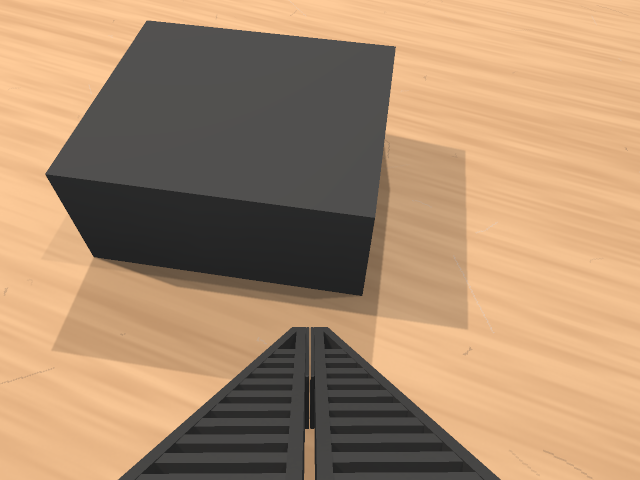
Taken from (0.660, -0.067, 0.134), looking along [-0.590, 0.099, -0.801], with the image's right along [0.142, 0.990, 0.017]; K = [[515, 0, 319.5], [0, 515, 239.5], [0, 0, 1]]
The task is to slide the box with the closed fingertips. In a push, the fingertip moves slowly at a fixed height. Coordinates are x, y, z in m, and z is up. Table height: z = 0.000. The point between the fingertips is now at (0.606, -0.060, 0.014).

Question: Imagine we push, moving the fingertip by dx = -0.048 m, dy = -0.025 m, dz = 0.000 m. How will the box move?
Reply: It slides, and turns clockwise by about 15° (seen from above).

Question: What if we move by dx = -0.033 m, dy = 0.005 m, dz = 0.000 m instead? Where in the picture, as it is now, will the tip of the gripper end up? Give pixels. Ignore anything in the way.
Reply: (311, 242)
